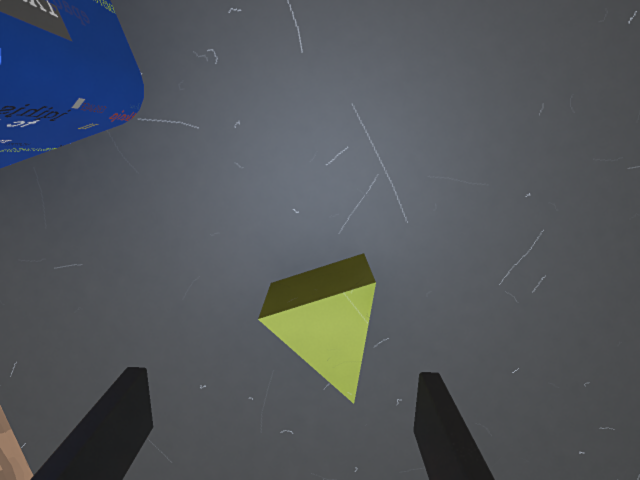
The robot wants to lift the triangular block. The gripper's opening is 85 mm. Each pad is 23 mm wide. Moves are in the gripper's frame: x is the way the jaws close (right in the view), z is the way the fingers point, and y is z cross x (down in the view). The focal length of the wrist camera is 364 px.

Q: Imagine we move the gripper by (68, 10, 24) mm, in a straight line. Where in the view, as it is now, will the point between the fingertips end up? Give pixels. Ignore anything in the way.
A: (462, 381)

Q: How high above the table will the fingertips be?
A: 30 mm

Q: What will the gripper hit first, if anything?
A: The triangular block

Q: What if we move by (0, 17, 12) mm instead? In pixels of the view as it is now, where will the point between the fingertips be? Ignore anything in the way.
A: (287, 414)

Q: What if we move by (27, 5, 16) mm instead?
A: (359, 381)

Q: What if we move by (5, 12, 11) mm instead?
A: (301, 405)

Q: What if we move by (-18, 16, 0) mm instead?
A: (231, 437)
